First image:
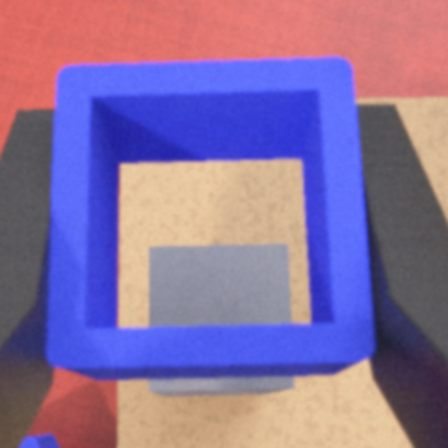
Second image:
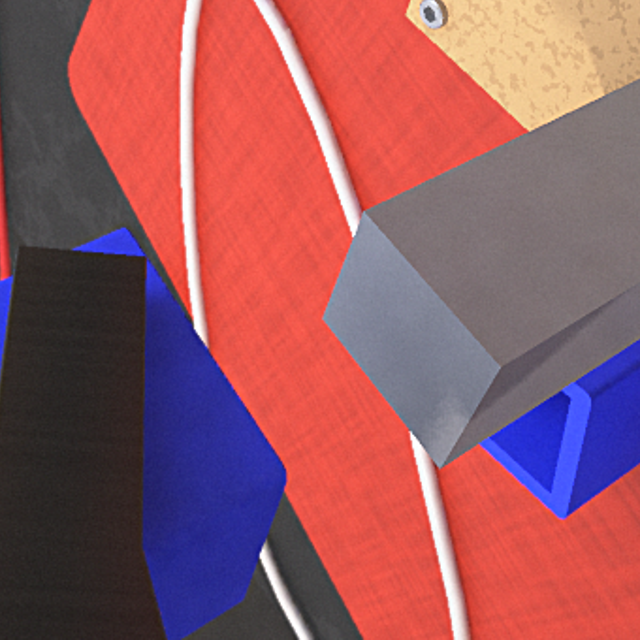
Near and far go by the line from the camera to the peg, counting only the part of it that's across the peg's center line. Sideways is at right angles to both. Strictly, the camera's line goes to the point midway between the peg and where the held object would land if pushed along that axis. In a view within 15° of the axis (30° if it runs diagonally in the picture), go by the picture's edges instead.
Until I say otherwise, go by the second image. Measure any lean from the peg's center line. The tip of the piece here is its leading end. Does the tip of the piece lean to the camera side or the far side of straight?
It leans to the camera side, by 2°.

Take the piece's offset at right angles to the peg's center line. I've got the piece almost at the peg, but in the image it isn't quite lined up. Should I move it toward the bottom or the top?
bottom

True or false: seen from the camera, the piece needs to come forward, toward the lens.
True
